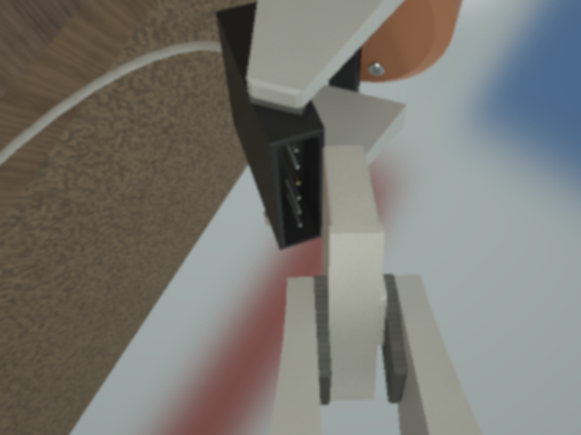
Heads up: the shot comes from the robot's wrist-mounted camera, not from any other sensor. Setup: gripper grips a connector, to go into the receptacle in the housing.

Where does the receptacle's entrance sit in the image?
[300, 196]

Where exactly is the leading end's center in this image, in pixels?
[341, 221]

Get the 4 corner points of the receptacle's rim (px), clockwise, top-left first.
[276, 147], [319, 135], [320, 235], [285, 246]

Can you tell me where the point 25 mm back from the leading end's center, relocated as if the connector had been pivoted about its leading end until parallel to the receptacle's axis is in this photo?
[390, 327]

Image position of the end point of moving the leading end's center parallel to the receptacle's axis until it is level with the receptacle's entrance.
[324, 183]

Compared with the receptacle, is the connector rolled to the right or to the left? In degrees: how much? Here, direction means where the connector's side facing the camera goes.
Right, 4.6°

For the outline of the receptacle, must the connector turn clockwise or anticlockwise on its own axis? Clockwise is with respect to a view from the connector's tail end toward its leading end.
Anticlockwise

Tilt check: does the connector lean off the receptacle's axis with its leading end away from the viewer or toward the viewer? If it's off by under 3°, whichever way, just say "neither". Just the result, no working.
Away

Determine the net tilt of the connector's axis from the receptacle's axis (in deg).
26.3°
